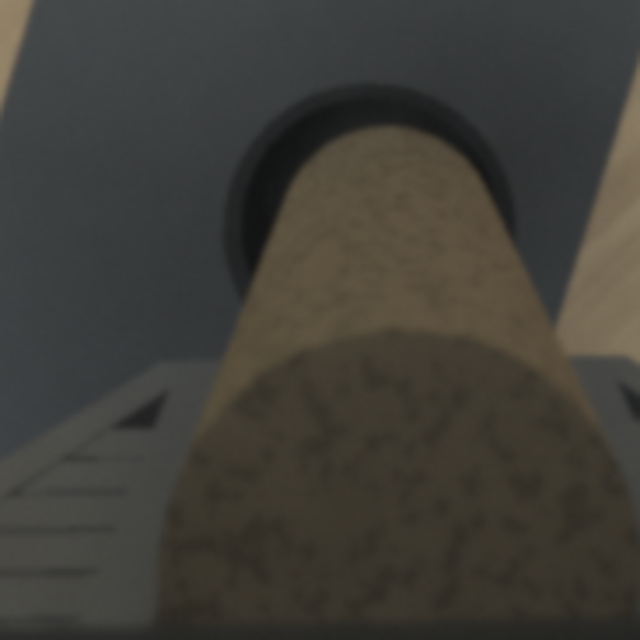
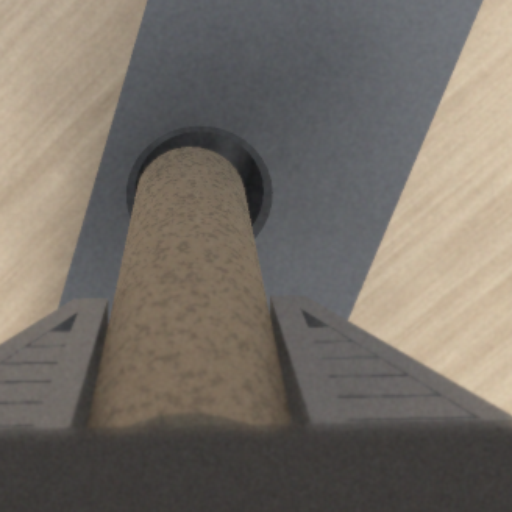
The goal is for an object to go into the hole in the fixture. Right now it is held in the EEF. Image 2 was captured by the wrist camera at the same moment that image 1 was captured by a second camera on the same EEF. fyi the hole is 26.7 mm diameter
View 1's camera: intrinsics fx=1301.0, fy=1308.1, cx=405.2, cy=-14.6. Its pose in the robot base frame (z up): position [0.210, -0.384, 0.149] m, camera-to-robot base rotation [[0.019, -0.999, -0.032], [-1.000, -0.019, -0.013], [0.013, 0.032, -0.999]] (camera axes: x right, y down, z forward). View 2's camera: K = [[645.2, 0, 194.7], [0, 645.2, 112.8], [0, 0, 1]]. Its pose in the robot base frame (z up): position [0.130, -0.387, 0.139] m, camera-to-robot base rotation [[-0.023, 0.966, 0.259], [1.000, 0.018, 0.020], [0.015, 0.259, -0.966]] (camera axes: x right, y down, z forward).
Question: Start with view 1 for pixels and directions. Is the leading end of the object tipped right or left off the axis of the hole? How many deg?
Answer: left, 1°
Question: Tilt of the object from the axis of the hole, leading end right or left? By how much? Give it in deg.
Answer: left, 1°
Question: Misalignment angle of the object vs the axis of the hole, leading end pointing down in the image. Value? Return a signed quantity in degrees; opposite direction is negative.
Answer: 1
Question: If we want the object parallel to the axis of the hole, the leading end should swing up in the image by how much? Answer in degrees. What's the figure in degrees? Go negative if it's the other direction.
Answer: 1
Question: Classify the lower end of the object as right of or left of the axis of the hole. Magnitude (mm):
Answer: right, 2 mm
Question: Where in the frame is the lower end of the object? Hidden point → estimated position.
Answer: [387, 235]
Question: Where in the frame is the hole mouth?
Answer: [369, 230]
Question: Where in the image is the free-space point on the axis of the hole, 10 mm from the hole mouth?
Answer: [368, 253]
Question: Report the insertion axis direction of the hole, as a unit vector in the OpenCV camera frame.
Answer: [-0.01, -0.03, 1.00]
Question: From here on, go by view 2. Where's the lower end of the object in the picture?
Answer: [190, 198]
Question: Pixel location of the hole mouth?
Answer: [199, 196]
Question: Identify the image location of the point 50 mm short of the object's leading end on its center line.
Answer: [190, 355]
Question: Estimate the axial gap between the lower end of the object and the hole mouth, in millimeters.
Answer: 2 mm
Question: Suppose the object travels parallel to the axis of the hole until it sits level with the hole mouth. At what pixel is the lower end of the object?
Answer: [190, 195]
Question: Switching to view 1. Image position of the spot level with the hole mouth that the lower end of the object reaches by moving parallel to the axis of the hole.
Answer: [387, 232]
